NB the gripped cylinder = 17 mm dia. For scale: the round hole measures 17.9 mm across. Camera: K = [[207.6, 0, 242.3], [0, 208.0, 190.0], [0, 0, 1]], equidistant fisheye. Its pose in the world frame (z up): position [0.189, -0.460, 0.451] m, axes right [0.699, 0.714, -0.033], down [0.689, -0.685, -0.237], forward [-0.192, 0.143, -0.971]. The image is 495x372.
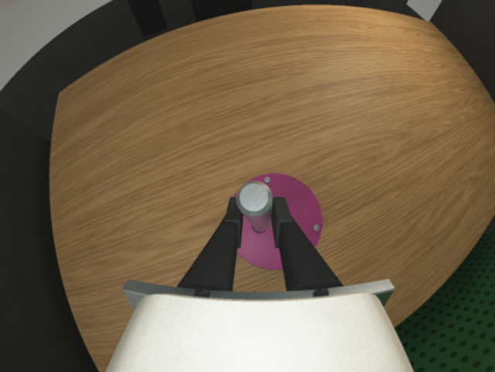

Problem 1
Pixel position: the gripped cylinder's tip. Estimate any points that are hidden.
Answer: (261, 222)
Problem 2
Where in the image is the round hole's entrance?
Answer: (259, 225)
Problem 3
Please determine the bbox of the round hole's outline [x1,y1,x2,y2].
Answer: [251, 217, 268, 233]
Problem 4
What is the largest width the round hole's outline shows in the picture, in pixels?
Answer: 17 px
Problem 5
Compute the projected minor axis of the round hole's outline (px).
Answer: 17 px
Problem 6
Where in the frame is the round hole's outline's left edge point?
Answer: (251, 225)
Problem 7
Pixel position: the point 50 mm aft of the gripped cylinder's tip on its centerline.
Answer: (258, 212)
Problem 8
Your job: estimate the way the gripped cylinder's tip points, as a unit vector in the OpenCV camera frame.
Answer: [0.13, 0.27, 0.95]
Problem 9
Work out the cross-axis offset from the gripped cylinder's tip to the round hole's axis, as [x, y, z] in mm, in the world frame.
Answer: [0.2, -0.2, 0.0]
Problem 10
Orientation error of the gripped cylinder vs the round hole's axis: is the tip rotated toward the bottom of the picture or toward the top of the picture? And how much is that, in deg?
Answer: Down, 2°
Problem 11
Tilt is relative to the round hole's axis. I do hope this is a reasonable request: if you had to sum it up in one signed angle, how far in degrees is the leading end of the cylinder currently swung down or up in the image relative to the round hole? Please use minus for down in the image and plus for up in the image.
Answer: -2°
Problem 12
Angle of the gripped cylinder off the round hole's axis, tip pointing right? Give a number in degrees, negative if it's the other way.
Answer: 5
